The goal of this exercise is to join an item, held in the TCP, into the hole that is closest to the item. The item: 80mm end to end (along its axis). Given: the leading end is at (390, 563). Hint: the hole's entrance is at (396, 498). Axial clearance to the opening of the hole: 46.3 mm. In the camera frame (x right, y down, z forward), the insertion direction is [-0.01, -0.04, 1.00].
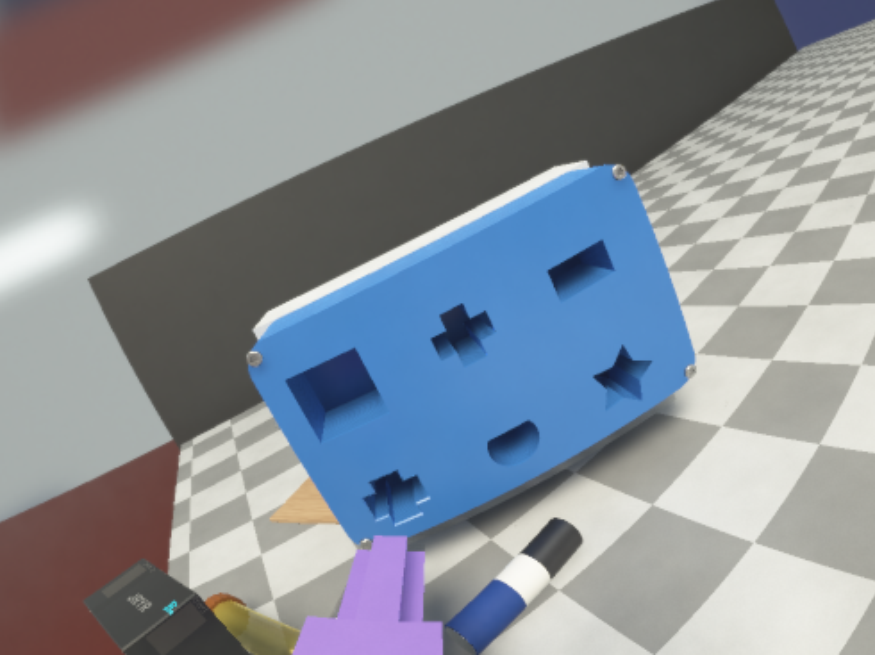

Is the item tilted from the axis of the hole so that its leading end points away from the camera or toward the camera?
away
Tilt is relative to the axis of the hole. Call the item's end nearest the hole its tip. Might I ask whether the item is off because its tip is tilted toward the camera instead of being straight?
No
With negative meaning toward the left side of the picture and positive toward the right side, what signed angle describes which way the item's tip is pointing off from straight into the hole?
+6.6°
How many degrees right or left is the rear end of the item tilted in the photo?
6.6° left.
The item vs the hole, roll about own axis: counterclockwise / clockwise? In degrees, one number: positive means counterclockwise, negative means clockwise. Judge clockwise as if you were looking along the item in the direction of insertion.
-25.3
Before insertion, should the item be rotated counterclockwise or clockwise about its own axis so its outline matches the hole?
counterclockwise
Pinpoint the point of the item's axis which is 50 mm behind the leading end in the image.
(376, 652)
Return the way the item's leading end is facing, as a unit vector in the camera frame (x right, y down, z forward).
[0.12, 0.09, 0.99]
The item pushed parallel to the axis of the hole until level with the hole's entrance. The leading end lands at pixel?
(384, 498)
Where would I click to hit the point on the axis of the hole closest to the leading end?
(405, 564)
